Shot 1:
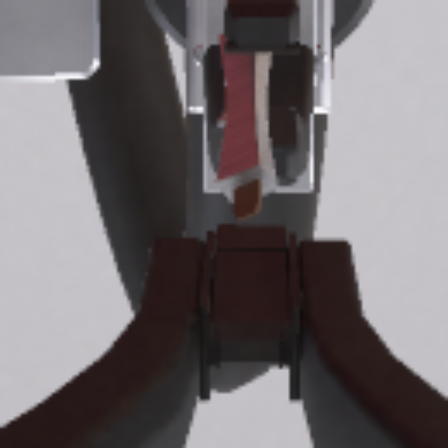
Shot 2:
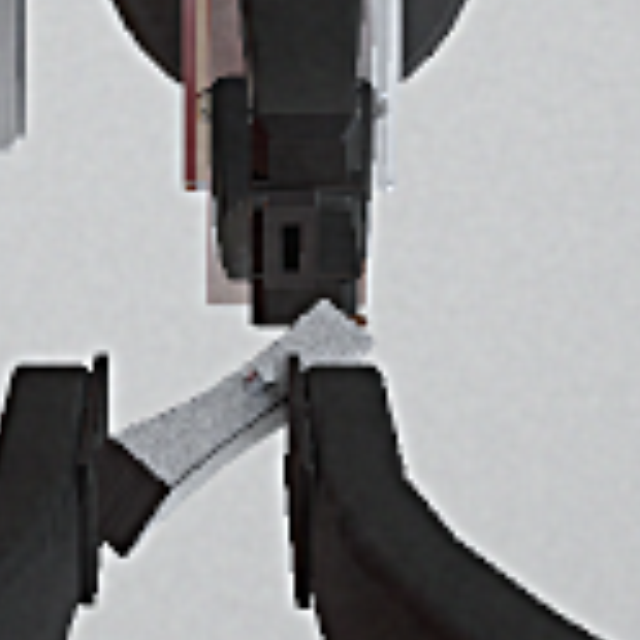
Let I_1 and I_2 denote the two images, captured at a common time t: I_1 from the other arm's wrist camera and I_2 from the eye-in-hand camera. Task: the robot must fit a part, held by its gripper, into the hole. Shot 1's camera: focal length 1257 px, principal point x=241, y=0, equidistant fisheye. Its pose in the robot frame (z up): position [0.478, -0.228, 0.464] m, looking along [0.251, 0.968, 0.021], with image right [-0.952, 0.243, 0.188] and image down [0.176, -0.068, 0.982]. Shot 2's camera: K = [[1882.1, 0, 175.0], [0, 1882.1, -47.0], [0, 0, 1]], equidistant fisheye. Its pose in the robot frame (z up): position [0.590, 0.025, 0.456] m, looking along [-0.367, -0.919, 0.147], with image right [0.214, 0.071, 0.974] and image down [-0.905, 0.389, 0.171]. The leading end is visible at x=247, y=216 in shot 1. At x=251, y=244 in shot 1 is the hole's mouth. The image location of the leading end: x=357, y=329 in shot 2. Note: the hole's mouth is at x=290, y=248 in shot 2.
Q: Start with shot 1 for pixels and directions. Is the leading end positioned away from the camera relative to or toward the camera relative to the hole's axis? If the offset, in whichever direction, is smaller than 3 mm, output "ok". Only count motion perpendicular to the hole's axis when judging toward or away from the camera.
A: Away

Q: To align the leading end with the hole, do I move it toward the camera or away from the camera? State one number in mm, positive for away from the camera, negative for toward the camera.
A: -5

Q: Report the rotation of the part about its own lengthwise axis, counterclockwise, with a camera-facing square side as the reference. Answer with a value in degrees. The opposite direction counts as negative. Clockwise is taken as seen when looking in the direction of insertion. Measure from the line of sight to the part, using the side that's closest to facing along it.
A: -30

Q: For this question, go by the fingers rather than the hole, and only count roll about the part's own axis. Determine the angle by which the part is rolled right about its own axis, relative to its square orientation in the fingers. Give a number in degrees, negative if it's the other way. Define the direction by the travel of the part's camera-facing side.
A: -31

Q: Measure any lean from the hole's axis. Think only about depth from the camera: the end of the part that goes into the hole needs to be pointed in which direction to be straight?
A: Toward the camera

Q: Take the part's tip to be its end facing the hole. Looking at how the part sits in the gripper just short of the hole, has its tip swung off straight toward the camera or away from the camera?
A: Its tip has swung 27° away from the camera.

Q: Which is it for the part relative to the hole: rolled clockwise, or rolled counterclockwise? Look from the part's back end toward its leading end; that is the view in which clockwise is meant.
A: Clockwise

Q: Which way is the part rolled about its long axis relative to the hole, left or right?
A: Left
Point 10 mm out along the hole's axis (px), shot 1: x=251, y=210
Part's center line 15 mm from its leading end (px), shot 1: x=246, y=129
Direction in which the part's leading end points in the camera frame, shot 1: [0.00, 0.62, -0.78]
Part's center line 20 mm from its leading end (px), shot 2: x=224, y=423
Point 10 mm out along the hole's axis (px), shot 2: x=291, y=289
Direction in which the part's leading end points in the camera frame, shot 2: [0.50, -0.13, 0.85]
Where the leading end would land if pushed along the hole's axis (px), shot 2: x=347, y=242
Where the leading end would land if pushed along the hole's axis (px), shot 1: x=245, y=286

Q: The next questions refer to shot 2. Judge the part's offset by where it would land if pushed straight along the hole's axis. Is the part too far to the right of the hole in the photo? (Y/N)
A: Y
